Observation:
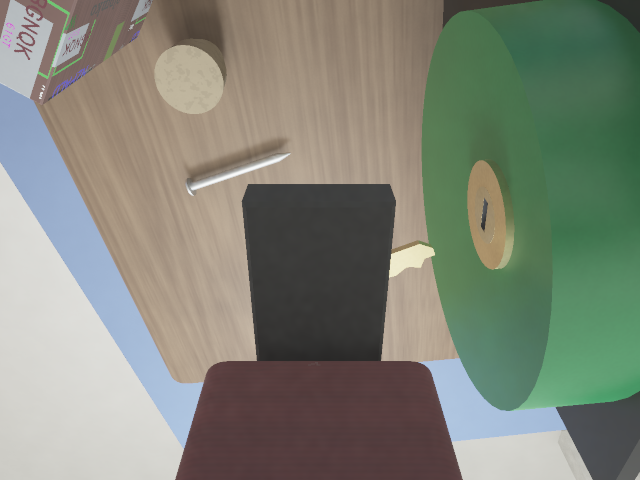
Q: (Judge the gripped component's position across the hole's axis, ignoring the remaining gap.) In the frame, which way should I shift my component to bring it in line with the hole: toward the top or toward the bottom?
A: top
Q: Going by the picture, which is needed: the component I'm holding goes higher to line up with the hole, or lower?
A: higher
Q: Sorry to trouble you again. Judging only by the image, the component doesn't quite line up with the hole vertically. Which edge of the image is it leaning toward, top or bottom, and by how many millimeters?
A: Bottom, 7 mm
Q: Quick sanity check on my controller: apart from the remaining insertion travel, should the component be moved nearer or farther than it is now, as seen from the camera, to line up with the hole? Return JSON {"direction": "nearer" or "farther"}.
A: {"direction": "nearer"}
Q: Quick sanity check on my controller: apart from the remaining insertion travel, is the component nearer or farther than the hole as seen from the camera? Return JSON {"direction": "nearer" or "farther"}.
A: {"direction": "farther"}
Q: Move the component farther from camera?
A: No
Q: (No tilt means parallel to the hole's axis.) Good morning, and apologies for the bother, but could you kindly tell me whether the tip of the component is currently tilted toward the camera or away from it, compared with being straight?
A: Toward
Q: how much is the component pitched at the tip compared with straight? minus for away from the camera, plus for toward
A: +6°
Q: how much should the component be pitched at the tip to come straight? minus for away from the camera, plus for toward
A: -6°
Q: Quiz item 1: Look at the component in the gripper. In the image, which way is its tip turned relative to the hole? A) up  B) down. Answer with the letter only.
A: A
